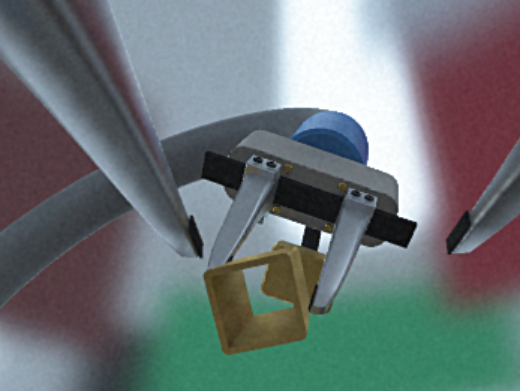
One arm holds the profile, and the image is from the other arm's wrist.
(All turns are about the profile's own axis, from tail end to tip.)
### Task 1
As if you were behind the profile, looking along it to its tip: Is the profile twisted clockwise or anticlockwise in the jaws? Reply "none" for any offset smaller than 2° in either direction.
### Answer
Clockwise
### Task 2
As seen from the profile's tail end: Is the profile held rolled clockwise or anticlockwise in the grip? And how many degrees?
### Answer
31.1° clockwise
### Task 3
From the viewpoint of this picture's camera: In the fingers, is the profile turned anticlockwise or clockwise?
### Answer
Anticlockwise
